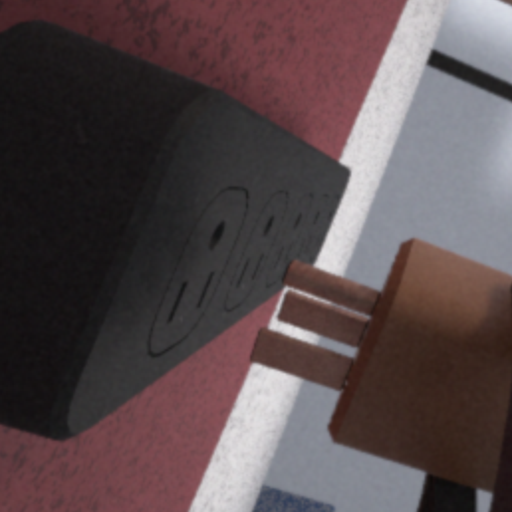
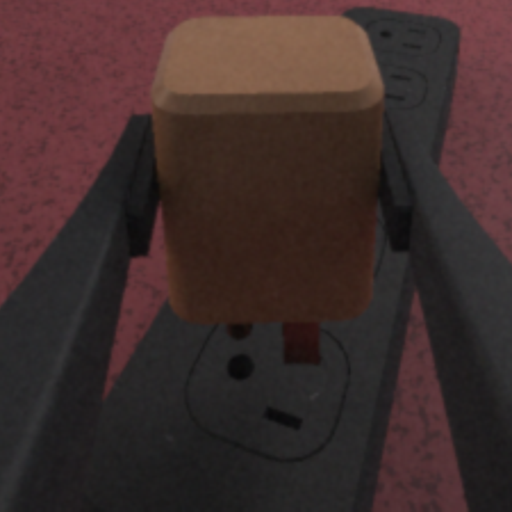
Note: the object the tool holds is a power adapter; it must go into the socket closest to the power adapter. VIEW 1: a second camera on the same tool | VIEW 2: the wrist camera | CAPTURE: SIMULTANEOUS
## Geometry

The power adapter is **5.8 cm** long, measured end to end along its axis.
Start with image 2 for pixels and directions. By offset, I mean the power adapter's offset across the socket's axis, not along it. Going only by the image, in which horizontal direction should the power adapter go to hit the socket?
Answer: Leftward
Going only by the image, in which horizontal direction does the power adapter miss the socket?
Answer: Rightward
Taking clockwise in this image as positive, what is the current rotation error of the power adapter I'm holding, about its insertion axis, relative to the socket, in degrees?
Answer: -21.4°
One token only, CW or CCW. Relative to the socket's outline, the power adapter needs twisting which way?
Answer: CW
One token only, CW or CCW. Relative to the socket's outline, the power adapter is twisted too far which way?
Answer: CCW
